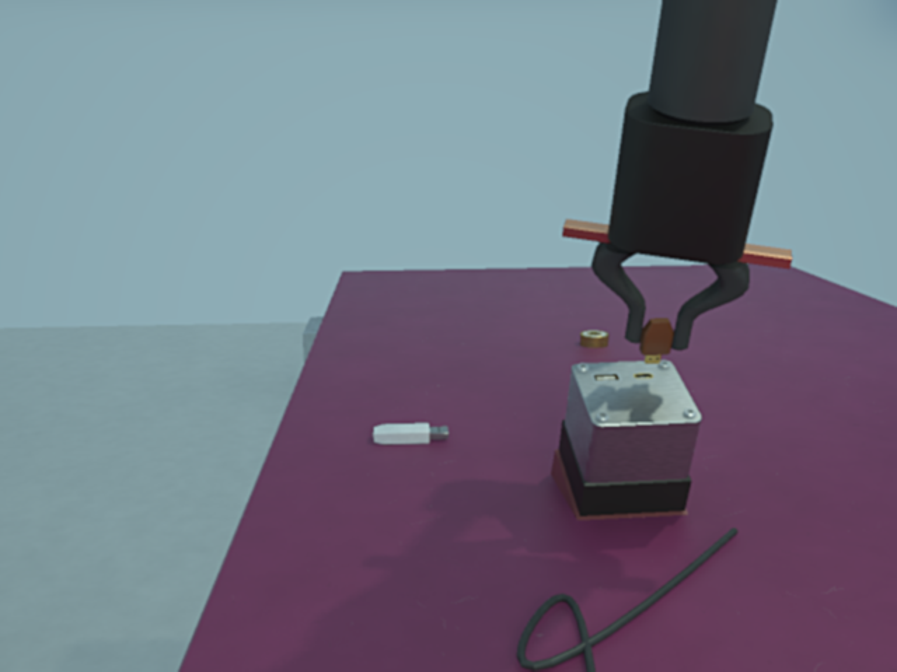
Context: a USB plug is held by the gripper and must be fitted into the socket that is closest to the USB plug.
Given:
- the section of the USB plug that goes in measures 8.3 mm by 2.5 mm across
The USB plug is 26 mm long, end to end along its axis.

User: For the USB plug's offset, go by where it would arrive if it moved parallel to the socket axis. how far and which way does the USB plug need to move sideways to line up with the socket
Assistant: 3.2 mm left
